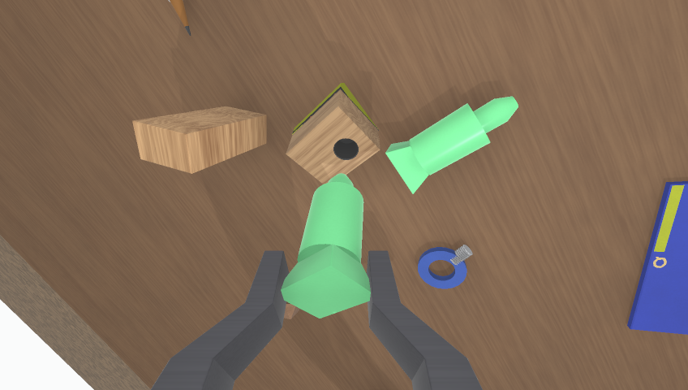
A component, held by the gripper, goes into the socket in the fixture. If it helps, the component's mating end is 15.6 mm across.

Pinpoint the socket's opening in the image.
(346, 149)
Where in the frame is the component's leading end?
(341, 178)
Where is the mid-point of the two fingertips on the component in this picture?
(327, 265)
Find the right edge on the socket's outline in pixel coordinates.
(357, 150)
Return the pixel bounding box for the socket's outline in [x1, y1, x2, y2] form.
[334, 139, 357, 159]
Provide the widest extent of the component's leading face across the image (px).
12
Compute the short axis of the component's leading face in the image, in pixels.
9
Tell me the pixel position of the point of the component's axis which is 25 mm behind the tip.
(337, 206)
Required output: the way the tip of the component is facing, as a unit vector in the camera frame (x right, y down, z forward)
[0.08, -0.67, 0.74]
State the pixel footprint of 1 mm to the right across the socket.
1.5
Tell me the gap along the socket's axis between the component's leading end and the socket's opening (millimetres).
25.4
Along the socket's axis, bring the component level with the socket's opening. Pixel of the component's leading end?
(343, 155)
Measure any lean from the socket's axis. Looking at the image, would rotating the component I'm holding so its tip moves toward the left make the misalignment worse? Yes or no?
No
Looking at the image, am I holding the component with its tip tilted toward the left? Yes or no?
No
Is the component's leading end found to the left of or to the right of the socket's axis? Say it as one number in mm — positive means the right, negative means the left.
-1.7
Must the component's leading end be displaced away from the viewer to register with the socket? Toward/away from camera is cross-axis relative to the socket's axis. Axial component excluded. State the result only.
No
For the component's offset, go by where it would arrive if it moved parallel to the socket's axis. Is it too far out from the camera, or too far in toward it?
Too far out from the camera, 4.5 mm.
